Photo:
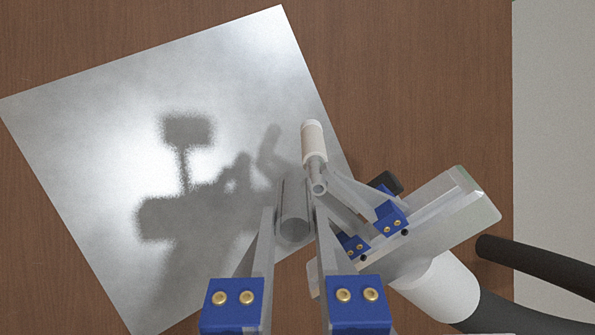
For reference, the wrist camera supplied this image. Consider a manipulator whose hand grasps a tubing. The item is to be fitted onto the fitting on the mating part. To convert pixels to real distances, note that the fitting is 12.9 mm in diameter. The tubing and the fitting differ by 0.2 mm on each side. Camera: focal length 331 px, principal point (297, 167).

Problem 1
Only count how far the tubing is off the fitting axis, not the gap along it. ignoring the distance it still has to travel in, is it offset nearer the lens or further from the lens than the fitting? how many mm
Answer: nearer the lens, 12.1 mm
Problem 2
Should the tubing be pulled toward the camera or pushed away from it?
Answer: pushed
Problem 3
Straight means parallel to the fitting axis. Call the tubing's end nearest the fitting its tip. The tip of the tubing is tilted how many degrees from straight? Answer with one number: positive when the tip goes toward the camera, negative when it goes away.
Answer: -4°
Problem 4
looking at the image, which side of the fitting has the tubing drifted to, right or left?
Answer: left
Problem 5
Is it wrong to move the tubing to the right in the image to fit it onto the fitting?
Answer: No
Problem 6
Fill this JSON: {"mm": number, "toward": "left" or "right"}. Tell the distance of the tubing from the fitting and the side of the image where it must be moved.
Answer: {"mm": 13.1, "toward": "right"}
